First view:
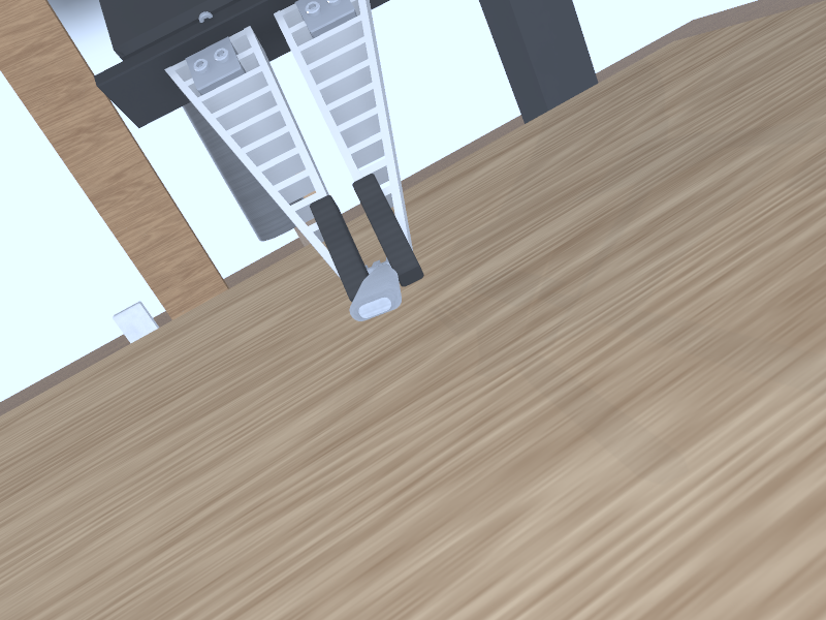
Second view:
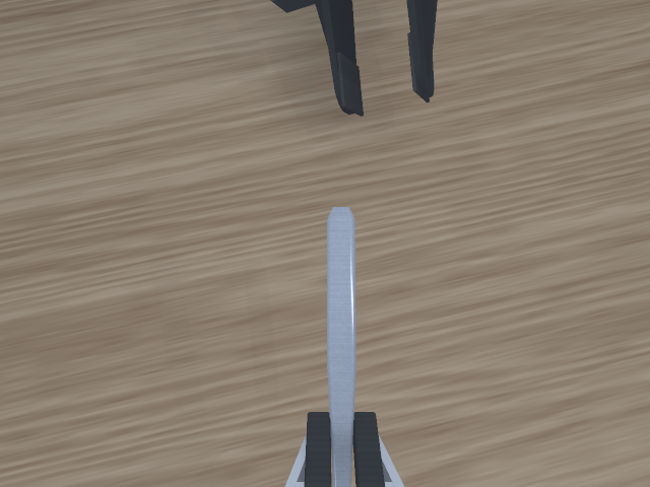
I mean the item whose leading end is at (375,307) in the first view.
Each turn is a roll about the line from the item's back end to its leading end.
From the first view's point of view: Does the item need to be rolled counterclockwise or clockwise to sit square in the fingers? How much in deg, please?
6° counterclockwise

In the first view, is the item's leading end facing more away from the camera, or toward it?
Toward

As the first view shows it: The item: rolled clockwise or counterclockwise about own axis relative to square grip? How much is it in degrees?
6° clockwise
